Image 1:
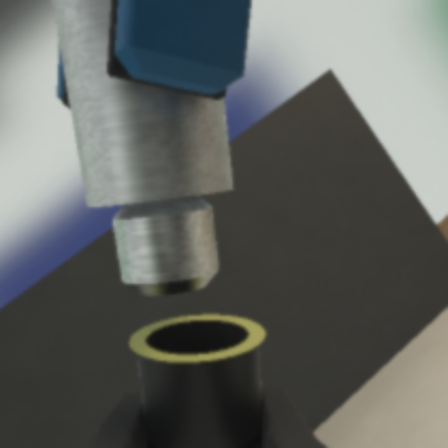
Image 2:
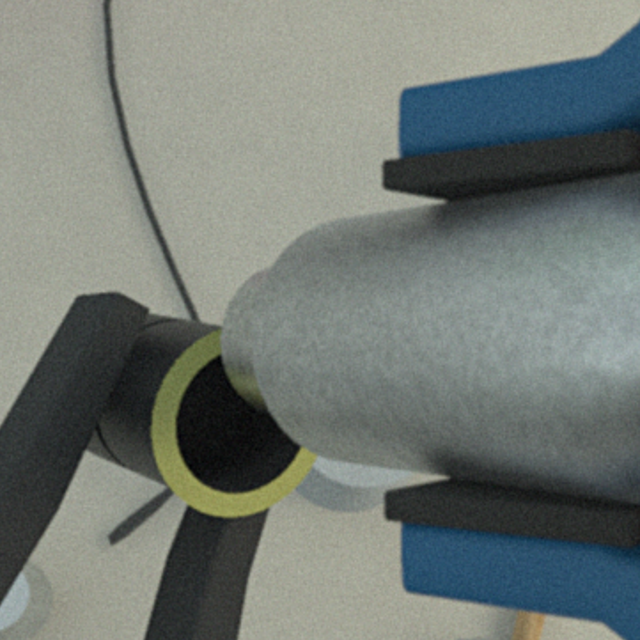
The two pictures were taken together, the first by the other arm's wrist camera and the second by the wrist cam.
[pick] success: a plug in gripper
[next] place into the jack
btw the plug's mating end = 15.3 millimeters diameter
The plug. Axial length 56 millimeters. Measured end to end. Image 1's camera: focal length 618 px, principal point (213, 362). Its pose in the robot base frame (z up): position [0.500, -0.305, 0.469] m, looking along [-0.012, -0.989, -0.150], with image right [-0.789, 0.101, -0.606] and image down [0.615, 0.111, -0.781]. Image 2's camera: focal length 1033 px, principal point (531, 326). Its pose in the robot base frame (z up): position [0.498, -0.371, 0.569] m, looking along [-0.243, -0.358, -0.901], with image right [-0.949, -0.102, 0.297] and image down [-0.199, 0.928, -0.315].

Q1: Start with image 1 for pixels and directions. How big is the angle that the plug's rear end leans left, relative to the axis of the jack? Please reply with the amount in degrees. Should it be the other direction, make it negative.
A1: 2.8

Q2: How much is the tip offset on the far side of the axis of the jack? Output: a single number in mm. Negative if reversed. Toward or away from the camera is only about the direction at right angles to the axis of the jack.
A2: 8.3

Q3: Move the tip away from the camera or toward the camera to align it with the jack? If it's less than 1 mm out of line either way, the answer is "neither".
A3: Toward

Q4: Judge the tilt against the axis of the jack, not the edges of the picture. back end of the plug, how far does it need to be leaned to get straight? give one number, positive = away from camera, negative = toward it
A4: -5.2°

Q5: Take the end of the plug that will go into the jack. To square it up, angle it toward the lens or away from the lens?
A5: Away from the lens

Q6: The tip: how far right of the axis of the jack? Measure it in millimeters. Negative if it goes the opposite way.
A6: -3.2

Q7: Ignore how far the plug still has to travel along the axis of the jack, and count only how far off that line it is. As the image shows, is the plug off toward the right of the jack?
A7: No

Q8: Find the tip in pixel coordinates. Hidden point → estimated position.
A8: (172, 288)

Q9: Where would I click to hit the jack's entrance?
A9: (197, 336)

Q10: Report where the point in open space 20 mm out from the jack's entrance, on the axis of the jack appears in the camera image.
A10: (187, 199)

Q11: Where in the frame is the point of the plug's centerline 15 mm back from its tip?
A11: (159, 190)

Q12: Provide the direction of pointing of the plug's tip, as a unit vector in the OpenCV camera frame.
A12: [0.11, 0.95, 0.29]

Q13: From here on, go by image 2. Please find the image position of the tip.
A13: (280, 340)

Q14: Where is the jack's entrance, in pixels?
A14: (245, 420)

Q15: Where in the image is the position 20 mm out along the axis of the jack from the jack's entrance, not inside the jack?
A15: (358, 453)

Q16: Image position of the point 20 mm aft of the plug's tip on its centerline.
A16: (401, 339)

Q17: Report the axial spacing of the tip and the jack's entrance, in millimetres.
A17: 5.4

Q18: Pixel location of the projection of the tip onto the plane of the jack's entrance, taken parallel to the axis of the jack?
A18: (252, 335)

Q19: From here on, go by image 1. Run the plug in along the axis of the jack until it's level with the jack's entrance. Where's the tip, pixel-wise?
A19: (175, 320)

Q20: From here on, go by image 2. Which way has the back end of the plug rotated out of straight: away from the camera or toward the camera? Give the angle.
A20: Toward the camera, 2.0°

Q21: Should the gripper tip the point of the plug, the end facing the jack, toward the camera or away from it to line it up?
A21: Toward the camera
